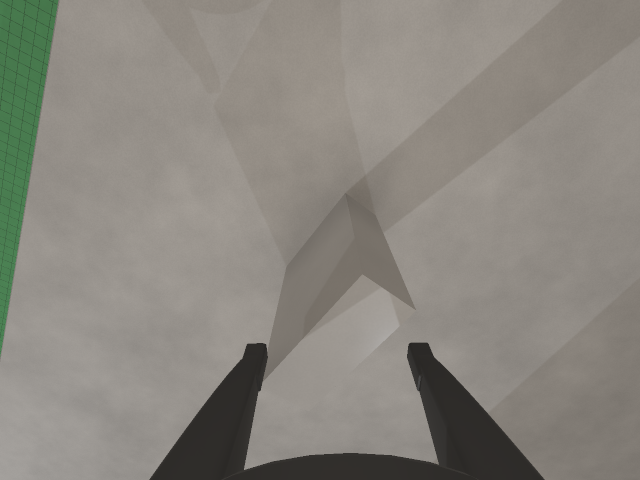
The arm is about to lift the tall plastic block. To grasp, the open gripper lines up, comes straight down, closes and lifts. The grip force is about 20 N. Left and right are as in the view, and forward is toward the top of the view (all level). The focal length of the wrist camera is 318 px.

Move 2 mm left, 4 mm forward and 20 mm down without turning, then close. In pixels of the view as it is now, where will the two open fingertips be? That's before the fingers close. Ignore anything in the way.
(269, 311) and (393, 310)

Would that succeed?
Yes

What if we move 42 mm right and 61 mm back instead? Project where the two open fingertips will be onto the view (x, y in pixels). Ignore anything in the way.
(363, 449) and (481, 449)

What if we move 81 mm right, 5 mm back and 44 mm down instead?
(434, 298) and (540, 298)
